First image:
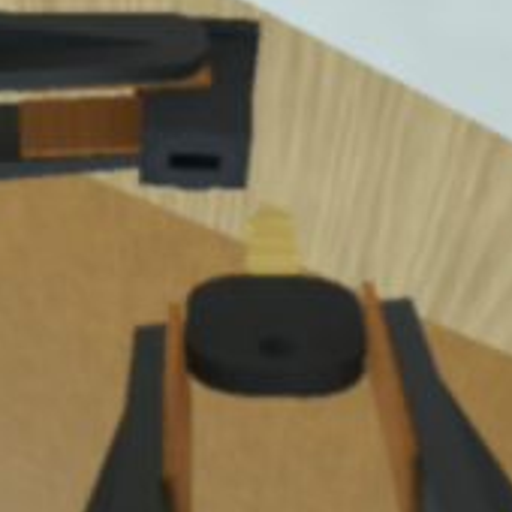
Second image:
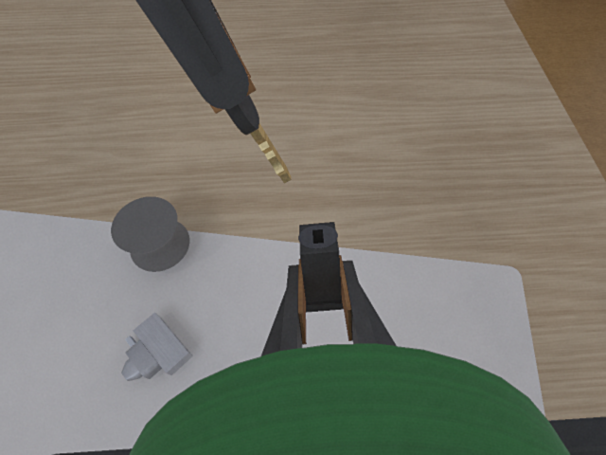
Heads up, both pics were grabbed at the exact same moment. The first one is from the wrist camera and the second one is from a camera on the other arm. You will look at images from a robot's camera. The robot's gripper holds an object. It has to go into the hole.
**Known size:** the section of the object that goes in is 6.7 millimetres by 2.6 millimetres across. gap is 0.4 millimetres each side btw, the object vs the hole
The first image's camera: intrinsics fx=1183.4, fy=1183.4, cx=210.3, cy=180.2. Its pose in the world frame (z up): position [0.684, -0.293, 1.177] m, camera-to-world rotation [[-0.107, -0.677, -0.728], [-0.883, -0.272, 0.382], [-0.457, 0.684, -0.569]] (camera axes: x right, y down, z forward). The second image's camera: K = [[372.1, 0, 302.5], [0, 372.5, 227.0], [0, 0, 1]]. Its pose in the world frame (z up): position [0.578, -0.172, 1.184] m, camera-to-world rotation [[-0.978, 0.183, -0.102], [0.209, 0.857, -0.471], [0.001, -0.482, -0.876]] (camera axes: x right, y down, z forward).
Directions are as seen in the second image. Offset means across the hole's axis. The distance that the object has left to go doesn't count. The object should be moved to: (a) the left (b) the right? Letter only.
b
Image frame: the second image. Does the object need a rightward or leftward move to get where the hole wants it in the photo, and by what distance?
Rightward, 7.5 mm
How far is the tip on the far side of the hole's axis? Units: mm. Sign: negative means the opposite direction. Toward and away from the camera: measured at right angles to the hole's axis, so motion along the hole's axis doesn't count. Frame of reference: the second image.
9.2
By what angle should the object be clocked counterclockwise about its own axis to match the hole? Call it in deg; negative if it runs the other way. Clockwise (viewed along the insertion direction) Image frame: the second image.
-3
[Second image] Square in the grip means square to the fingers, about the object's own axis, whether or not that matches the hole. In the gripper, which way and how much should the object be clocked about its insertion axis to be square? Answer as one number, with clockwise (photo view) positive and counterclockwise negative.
-8°
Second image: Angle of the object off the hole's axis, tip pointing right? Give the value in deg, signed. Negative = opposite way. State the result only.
23
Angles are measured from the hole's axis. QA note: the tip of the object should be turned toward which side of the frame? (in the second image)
Left
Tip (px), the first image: (264,212)
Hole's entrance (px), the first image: (194,161)
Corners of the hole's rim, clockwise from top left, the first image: (169,152), (221,154), (219,170), (168,168)
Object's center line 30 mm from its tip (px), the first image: (274,335)
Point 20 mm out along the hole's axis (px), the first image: (193,270)
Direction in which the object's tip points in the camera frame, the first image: [0.01, -0.41, 0.91]
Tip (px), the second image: (287,180)
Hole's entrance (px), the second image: (318,236)
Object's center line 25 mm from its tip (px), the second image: (243,110)
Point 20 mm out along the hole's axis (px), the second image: (313,180)
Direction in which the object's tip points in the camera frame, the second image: [0.47, 0.71, 0.53]
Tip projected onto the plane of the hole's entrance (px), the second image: (293,223)
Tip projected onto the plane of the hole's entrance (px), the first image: (261,125)
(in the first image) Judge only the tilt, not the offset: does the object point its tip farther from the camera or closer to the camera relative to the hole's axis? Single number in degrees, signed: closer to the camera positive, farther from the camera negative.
-23
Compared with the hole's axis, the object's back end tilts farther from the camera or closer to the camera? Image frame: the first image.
Closer
